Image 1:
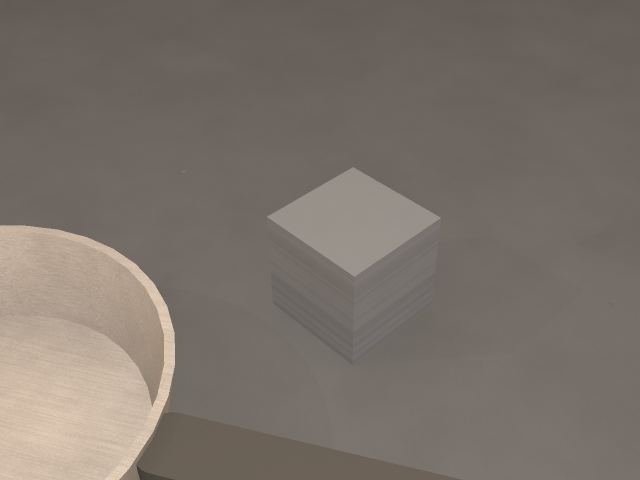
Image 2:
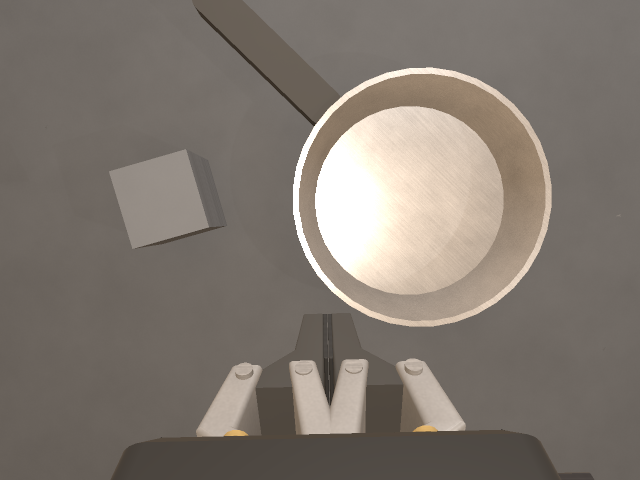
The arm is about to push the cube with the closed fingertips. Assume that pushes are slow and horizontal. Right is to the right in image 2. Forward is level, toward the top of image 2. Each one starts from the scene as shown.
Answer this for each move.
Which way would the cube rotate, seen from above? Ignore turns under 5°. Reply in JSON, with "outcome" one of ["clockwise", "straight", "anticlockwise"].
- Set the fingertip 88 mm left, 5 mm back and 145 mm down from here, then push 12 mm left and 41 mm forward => {"outcome": "clockwise"}
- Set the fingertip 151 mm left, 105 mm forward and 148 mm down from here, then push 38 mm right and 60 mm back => {"outcome": "anticlockwise"}
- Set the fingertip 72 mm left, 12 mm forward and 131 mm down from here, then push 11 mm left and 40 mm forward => {"outcome": "anticlockwise"}
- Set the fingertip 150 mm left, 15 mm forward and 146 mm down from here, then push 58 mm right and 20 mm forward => {"outcome": "anticlockwise"}
